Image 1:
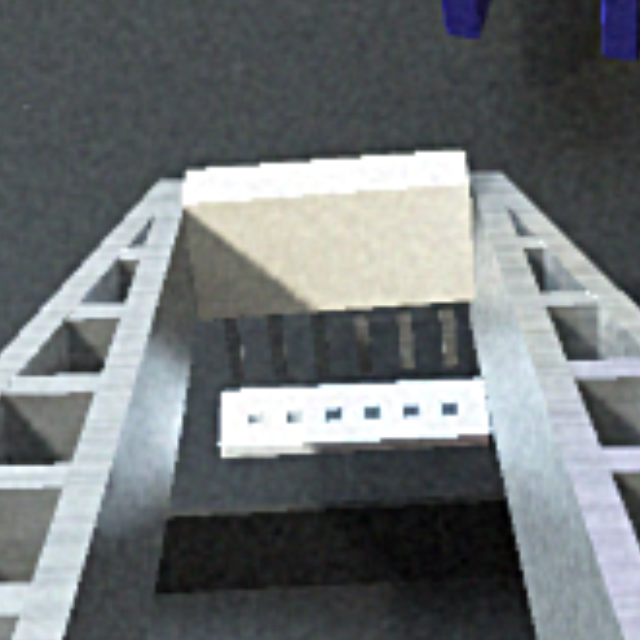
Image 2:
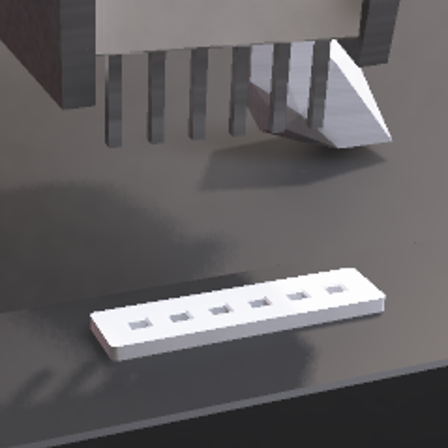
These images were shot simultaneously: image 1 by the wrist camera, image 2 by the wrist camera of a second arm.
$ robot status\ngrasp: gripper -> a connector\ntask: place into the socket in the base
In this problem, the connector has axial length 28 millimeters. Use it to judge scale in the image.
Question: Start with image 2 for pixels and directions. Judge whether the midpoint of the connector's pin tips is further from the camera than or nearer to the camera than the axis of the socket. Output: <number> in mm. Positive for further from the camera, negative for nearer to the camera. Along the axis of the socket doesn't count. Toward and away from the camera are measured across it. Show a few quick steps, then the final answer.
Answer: Image 2: bottom at (216,135), socket at (239,305)
Image 1: bottom at (344,369), socket at (354,412)
Let g be the gap along the axis, d the offset away from image 2's camera, and s the offset to the right in image 2
s ≈ -2.5 mm
In image 2 it looks 19.8 mm out along the axis: 0.9 g + 0.43 d = 19.8
In image 1 it looks 5.0 mm out along the axis: 0.68 g - 0.68 d + 0.26 s = 5.0
Solving: g = 17.6 mm, d = 9.3 mm
Answer: 9.3

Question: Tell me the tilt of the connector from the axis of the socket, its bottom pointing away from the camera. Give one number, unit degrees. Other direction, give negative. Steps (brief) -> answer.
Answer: Bottom at (216,135)
10 mm back along its center line: (220,50)
If it were straight, that would be at (215,48)
The difference has a component of 1.0 px nearer to the camera
At about 2.37 px/mm, that's 1.0 / 2.37 = 0.4 mm
Its tail end leans asin(0.4 / 10) = 2° that way, so its bottom points further from the camera
Answer: 2

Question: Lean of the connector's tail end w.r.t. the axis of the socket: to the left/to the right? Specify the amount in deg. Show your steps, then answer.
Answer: Bottom at (216,135)
10 mm back along its center line: (220,50)
If it were straight, that would be at (215,48)
The difference has a component of 5.0 px to the right
At about 8.78 px/mm, that's 5.0 / 8.78 = 0.6 mm
Its tail end leans asin(0.6 / 10) = 3° that way, so its bottom points to the left
Answer: right, 3°
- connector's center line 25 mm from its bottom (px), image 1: (327,196)
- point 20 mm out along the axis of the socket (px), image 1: (348,296)
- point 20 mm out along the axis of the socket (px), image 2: (238,140)
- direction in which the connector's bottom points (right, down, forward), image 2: [-0.04, 0.80, 0.60]
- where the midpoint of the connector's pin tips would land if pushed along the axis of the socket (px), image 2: (218,273)
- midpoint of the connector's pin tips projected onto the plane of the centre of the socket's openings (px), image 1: (349,471)
